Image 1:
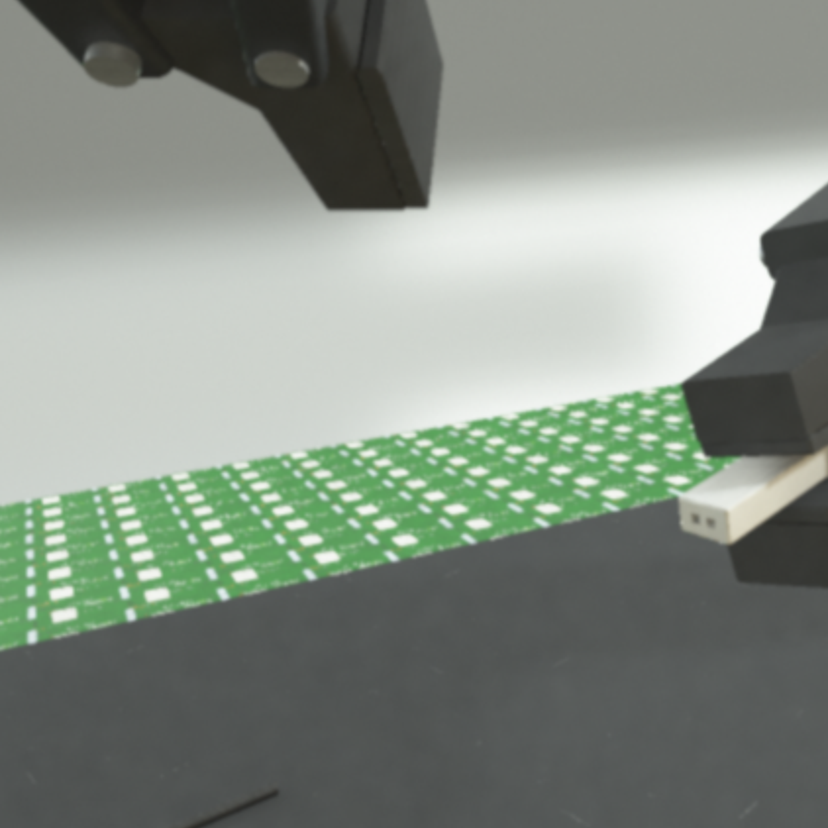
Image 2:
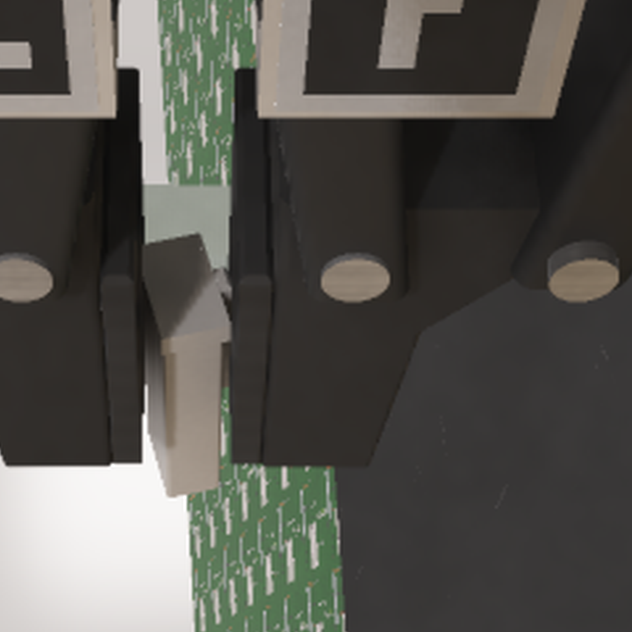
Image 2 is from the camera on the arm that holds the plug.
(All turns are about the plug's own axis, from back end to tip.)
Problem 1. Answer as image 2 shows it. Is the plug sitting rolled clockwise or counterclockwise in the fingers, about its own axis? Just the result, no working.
counterclockwise

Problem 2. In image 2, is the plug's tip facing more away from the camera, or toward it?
away

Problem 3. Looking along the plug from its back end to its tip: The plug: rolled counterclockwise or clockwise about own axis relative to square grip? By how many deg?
14° counterclockwise
